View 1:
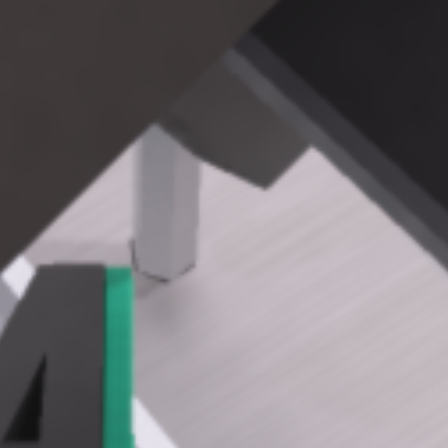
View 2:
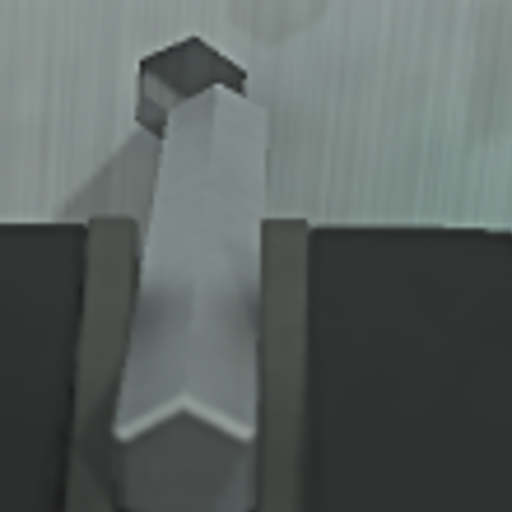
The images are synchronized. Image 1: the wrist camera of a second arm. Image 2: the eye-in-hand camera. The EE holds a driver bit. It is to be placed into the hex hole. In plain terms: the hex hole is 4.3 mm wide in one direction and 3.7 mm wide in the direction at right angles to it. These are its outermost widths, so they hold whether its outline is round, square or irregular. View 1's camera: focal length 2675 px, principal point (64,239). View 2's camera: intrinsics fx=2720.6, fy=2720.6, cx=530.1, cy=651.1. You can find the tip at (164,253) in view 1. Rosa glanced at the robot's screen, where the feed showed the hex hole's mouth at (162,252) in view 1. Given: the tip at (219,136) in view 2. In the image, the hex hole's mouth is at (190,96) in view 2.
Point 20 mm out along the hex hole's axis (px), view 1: (171,65)
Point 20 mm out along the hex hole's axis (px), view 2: (164,248)
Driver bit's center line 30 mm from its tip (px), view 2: (189,438)
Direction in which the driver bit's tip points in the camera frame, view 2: [-0.08, -0.42, 0.90]
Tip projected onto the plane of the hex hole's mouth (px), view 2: (221,121)
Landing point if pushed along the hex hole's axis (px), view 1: (163,272)
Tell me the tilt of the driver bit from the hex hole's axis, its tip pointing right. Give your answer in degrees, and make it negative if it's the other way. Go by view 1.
1
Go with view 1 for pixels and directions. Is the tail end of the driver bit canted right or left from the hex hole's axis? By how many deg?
Left, 1°
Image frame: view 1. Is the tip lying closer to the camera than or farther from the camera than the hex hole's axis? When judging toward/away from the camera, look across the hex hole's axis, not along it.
Closer
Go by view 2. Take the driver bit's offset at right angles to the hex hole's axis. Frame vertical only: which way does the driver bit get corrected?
Toward the top
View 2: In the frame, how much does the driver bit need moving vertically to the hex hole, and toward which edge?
0.9 mm, toward the top edge
